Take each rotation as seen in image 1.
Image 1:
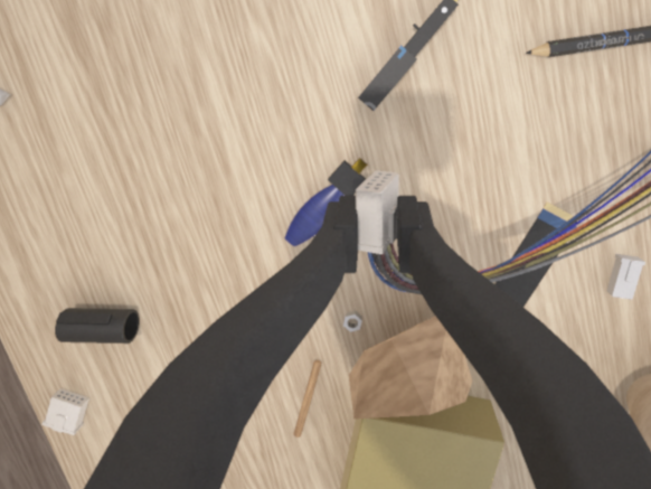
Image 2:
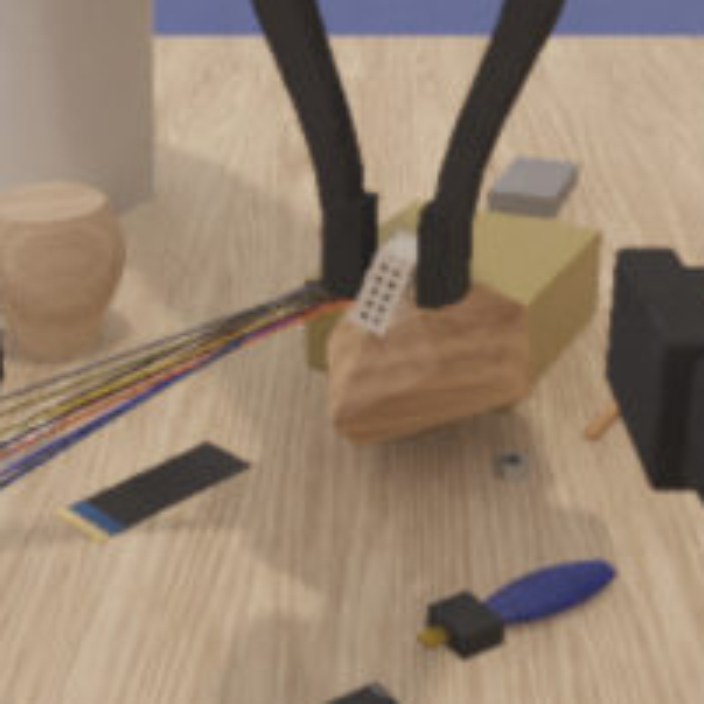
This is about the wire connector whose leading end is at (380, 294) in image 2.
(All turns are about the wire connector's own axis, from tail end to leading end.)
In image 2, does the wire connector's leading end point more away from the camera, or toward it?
Toward
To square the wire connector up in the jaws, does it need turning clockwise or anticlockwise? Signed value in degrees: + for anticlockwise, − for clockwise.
20
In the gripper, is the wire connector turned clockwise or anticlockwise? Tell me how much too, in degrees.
20° clockwise
